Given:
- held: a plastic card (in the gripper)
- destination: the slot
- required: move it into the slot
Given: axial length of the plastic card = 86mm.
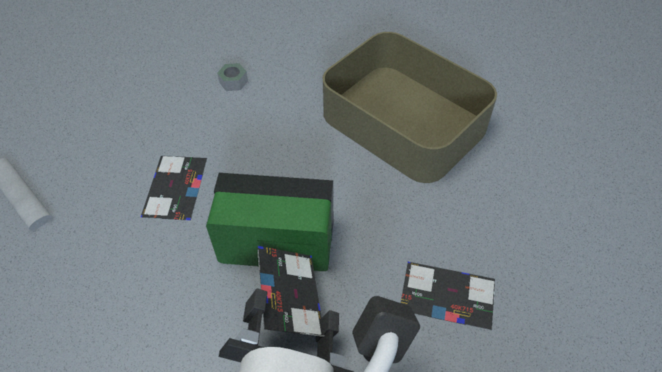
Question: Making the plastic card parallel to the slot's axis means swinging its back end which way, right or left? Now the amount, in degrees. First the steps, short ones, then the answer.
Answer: Tip at (285, 251)
50 mm back along its center line: (290, 296)
If it were straight, that would be at (276, 300)
The difference has a component of 12.7 px right
At about 1.15 px/mm, that's 12.7 / 1.15 = 11.0 mm
Its back end leans asin(11.0 / 50) = 13° that way, so its tip points left
=> left, 13 degrees

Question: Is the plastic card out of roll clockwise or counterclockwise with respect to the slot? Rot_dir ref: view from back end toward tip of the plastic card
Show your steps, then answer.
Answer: Across its tip, its midline runs from (259, 246) to (309, 255)
Matched to the slot, that would run from (257, 254) to (312, 247)
So it's rolled about 27° clockwise
=> clockwise

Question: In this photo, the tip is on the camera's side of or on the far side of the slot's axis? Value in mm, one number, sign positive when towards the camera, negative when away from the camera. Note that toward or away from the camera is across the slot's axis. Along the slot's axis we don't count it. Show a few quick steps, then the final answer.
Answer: Tip at (285, 251), slot at (286, 242)
Gap along the axis ≈ 4.4 mm
Pushed straight in, it lands at (285, 247)
Its miss has a component of 4.3 px away from the camera
Scale that way ≈ 0.55 px/mm
Offset = 4.3 / 0.55 = 7.8 mm
=> -7.8

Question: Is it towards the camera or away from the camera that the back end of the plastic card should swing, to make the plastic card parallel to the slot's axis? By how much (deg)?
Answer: away, 10 degrees
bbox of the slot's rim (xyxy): [258, 240, 314, 245]
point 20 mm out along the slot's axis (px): (283, 261)
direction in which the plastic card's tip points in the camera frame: [-0.15, -0.70, 0.70]
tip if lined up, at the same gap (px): (285, 246)
